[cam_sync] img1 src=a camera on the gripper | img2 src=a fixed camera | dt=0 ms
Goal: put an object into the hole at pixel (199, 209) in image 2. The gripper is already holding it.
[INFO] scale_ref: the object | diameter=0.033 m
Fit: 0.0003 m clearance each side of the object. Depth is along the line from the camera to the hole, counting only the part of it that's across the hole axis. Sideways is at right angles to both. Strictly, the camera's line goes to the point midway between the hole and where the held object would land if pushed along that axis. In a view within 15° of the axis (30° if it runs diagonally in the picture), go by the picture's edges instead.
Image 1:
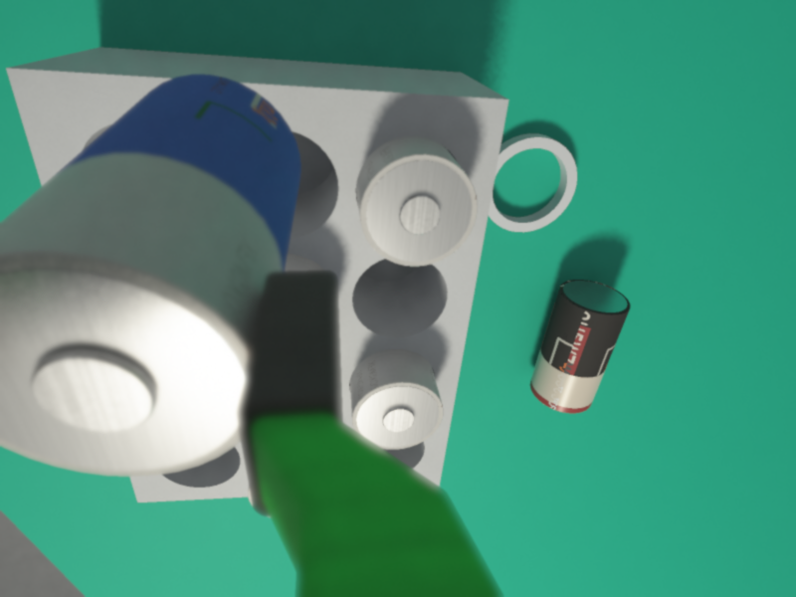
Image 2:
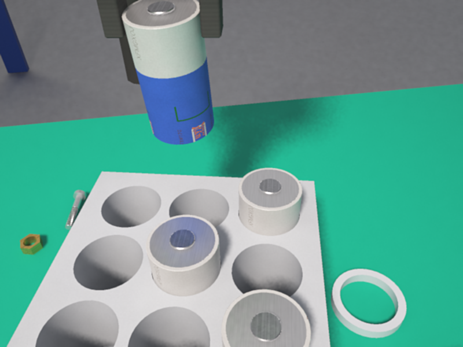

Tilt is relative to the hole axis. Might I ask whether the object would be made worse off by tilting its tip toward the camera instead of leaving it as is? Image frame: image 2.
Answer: No
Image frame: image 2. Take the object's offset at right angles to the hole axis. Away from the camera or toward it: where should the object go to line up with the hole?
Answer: Toward it
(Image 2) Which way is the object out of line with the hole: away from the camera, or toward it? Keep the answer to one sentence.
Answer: It is out of line away from the camera.
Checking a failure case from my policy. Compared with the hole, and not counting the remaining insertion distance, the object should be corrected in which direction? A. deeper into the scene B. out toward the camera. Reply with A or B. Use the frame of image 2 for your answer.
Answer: B
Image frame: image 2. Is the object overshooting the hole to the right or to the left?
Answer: left
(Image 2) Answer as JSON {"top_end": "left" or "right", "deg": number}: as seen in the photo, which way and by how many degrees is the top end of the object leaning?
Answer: {"top_end": "left", "deg": 3.0}
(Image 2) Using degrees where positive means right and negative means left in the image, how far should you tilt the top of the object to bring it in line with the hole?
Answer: 3.0°
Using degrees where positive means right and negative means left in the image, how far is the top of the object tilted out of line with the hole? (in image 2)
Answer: -3.0°
